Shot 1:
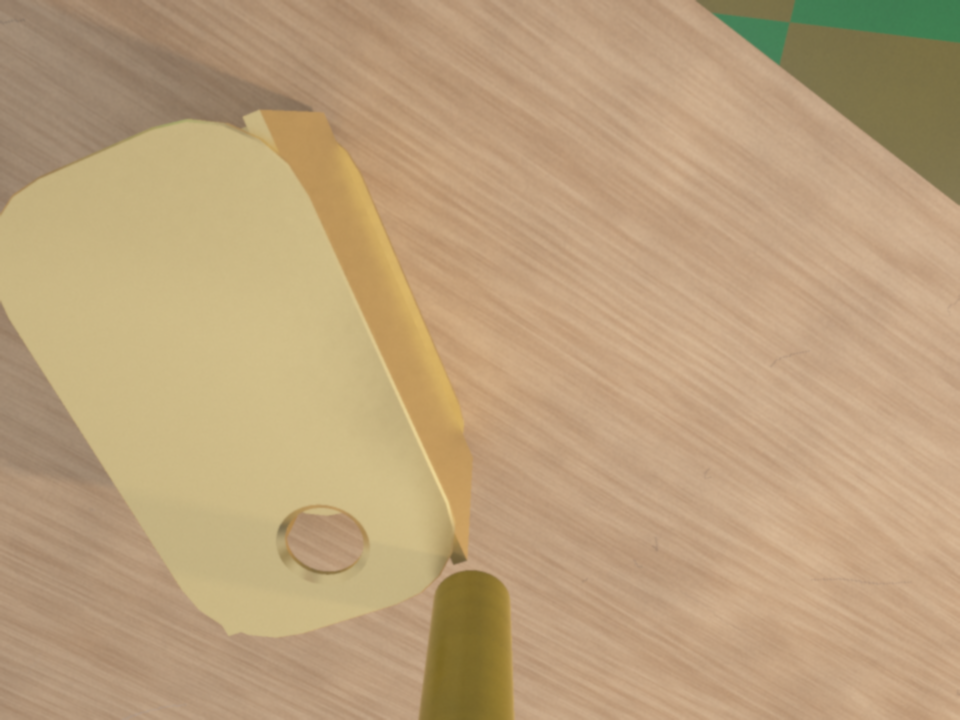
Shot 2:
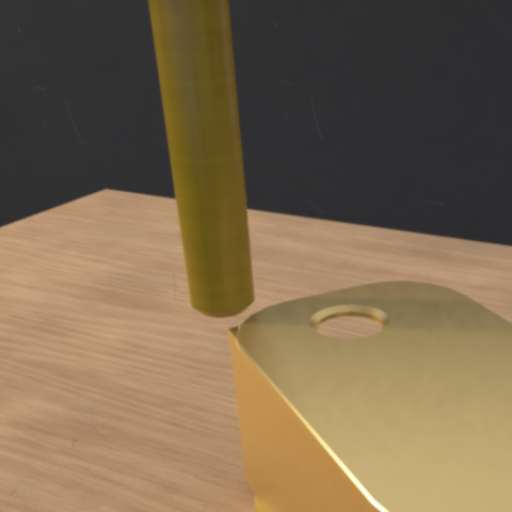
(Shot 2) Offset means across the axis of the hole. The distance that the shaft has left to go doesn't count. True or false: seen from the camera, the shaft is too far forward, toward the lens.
False

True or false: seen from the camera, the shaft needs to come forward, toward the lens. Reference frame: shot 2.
True

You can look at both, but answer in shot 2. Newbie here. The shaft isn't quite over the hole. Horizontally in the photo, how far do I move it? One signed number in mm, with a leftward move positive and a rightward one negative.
-28.8 mm

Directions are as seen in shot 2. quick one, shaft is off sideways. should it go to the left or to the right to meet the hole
to the right

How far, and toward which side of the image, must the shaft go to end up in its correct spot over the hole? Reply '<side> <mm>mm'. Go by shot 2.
right 28.8mm
